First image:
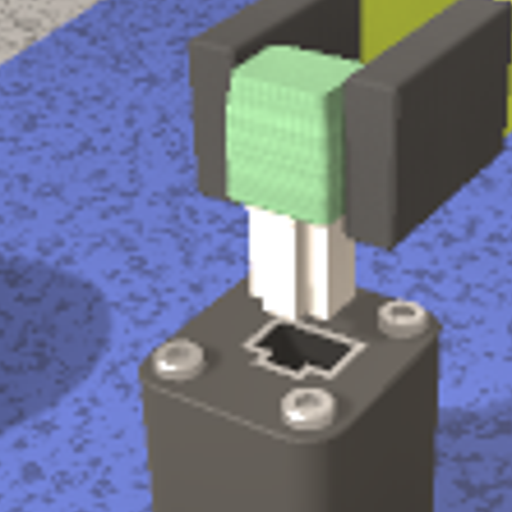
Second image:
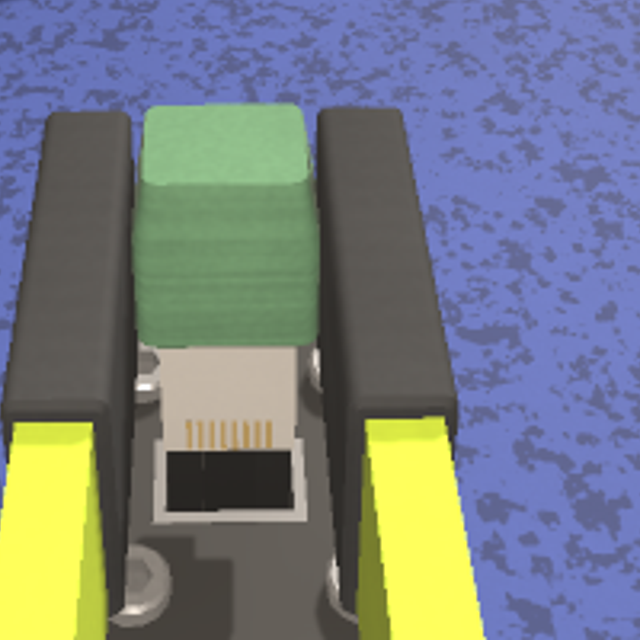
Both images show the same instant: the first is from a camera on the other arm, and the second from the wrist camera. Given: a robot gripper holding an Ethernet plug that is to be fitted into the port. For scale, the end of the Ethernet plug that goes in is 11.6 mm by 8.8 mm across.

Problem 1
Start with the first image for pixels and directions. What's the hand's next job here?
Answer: It's lined up and straight, so slide it straight in.
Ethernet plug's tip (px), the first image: (303, 297)
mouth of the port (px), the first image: (304, 345)
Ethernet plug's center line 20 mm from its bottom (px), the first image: (300, 160)
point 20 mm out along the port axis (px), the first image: (301, 215)
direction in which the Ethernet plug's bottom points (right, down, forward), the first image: [0.04, 0.81, 0.58]
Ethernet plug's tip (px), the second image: (228, 421)
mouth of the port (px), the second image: (229, 479)
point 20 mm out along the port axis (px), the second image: (226, 323)
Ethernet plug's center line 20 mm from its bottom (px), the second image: (226, 255)
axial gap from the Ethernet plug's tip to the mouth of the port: 7.8 mm
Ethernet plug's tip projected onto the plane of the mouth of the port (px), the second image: (229, 480)
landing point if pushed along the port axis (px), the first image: (304, 345)

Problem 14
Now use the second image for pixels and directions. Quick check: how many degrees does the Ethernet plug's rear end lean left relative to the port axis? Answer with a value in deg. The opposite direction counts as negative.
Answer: 0
